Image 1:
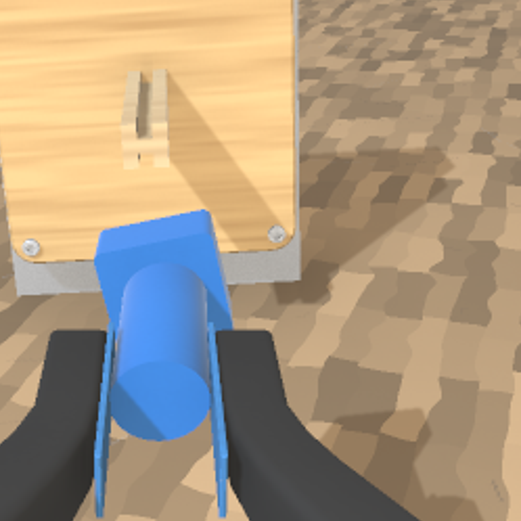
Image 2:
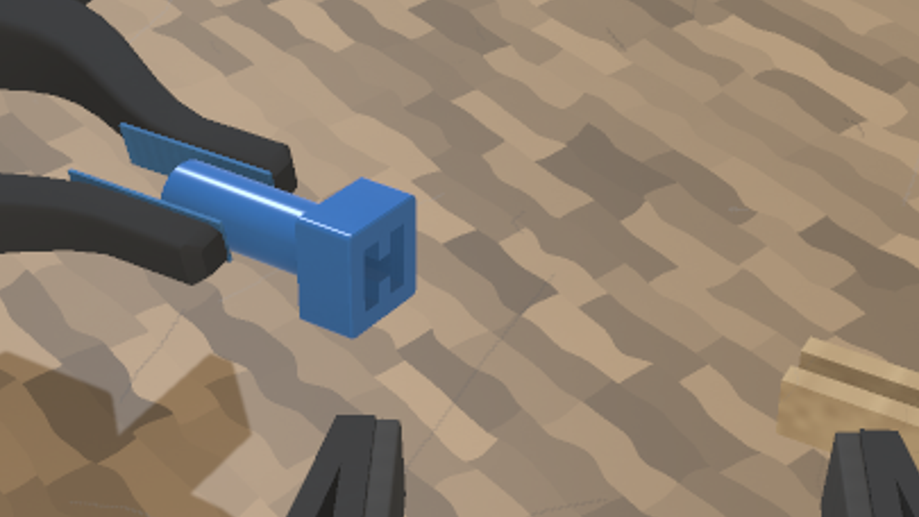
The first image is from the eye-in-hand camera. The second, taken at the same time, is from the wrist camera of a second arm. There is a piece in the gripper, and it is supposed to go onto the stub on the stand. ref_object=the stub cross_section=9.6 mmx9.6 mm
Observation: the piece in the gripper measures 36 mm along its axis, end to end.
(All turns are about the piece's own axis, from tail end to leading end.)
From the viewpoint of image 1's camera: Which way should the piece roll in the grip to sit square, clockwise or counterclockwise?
Clockwise

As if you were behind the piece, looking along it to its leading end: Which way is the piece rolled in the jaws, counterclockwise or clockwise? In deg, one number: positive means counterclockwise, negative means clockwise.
+13
